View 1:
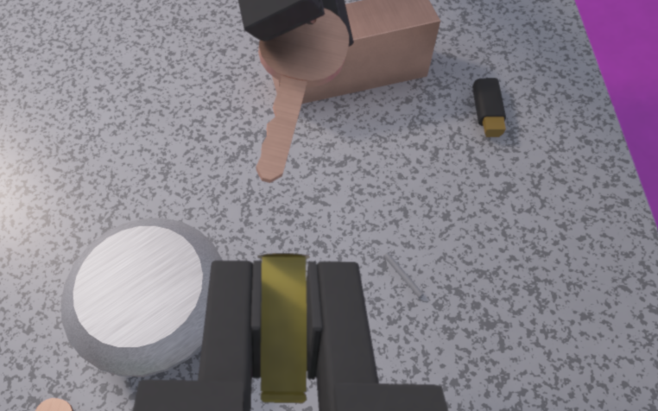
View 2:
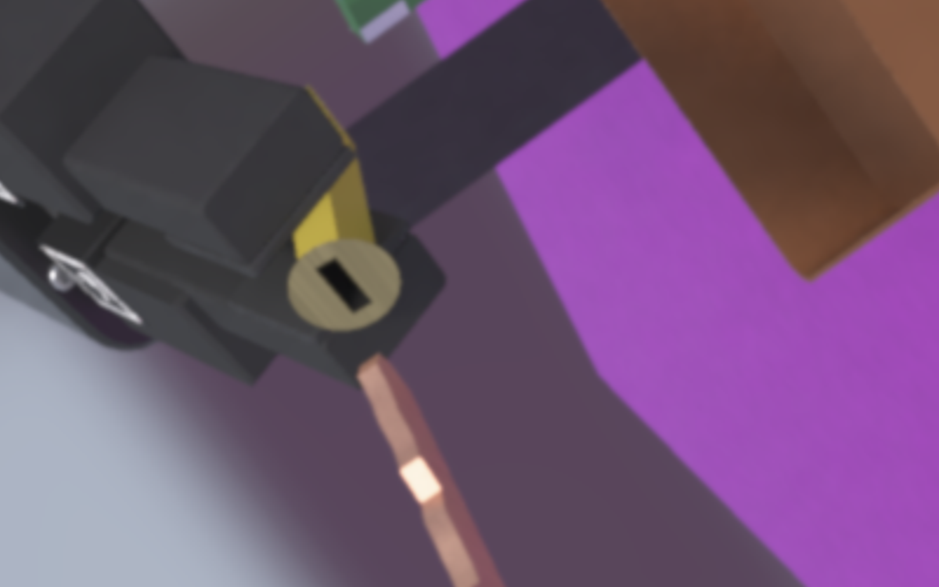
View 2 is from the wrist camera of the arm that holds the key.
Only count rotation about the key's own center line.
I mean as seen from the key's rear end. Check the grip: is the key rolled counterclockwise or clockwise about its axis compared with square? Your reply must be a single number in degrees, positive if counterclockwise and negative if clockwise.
28
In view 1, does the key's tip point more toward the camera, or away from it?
toward
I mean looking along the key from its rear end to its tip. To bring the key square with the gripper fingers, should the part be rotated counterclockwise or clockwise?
clockwise
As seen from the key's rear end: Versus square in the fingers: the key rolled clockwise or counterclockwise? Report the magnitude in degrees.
28 degrees counterclockwise
